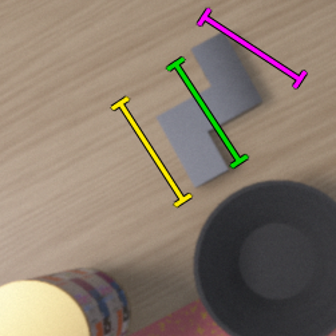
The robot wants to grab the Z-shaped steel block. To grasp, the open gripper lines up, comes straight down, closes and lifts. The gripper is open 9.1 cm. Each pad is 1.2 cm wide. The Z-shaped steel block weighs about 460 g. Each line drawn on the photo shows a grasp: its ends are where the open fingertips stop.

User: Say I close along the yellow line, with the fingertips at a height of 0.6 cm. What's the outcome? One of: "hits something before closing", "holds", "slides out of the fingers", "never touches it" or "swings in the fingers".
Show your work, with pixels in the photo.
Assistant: Open fingertips: [120, 103] and [182, 200]
Way in: clear.
Between the pads: nothing. They close 0.8 cm to the side of it.
Answer: never touches it
